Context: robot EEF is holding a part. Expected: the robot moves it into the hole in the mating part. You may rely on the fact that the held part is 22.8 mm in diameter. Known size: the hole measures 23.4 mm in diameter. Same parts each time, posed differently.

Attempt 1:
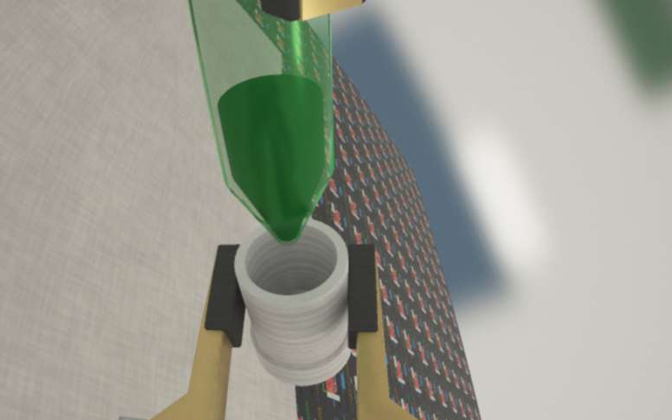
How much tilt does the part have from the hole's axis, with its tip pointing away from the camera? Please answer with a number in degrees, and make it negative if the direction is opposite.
0
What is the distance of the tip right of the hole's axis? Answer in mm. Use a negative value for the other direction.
0.0

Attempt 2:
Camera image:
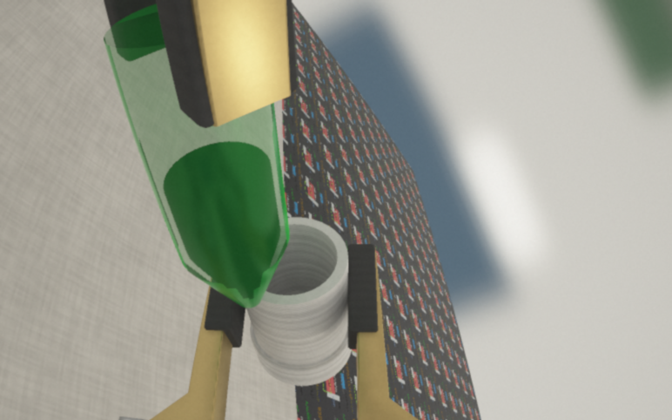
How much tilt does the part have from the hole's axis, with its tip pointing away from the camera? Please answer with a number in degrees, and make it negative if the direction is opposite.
0
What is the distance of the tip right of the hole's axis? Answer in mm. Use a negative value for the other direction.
-11.7

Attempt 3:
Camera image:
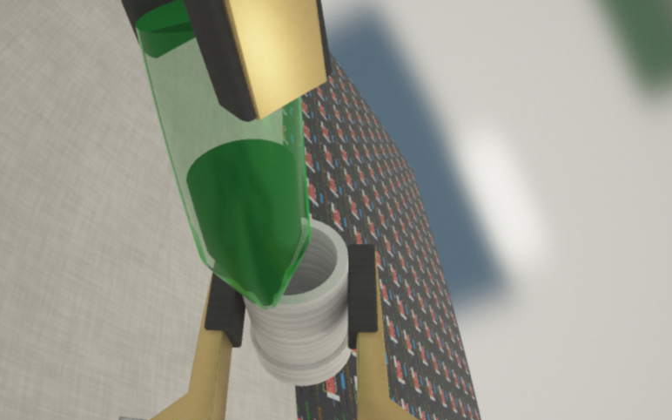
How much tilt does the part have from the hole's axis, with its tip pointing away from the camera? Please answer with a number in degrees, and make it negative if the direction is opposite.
-2
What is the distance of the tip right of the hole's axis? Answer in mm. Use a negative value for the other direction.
-7.5
